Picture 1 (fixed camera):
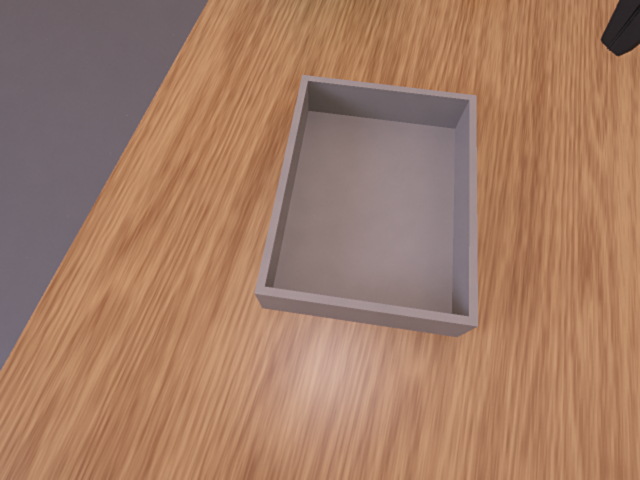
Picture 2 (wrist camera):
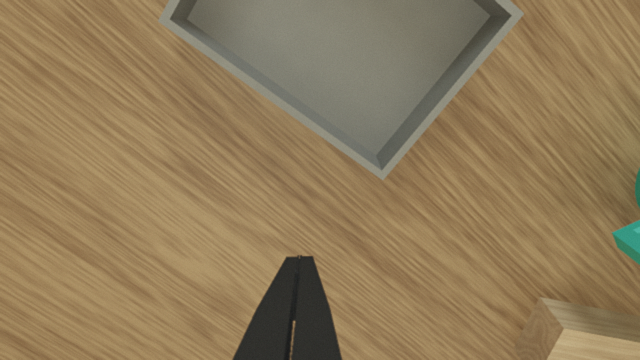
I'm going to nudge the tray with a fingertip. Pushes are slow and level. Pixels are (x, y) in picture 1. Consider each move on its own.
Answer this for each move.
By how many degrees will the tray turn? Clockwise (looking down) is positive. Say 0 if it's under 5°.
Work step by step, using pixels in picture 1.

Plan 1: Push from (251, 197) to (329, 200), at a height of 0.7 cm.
Center of mass: (373, 201)
The line of the push goes through the center of mass.
That leaves almost no lever to turn it.
Answer: 0

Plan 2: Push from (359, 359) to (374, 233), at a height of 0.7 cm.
Center of mass: (373, 201)
Looking along the push, its line passes 0.3 cm right of the center of mass.
That leaves almost no lever to turn it.
Answer: 0

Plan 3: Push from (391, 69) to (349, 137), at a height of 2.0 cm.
Center of mass: (373, 201)
Looking along the push, its line passes 2.9 cm right of the center of mass.
Pushing on the right turns it counterclockwise.
Answer: -13
